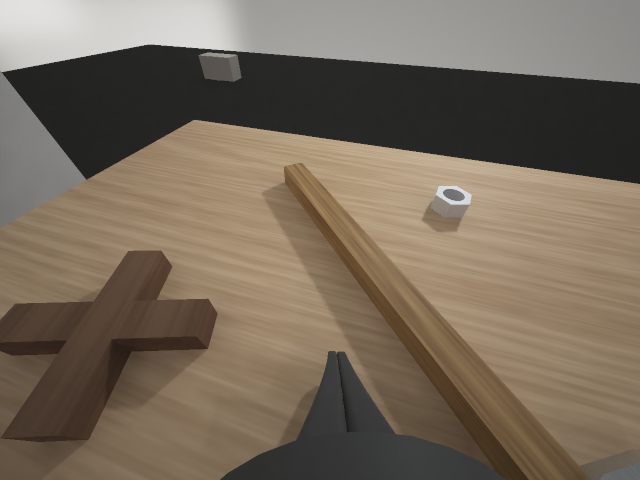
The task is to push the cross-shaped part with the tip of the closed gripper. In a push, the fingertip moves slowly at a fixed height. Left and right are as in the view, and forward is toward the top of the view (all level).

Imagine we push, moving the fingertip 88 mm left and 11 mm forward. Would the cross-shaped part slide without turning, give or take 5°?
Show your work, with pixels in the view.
The push goes from (336, 357) to (158, 334).
In the view, it goes mostly left.
The center of mass is at (112, 326).
The push's line passes through the center of mass.
Pushing left, through the center of mass, slides it with almost no turn.
Answer: Yes
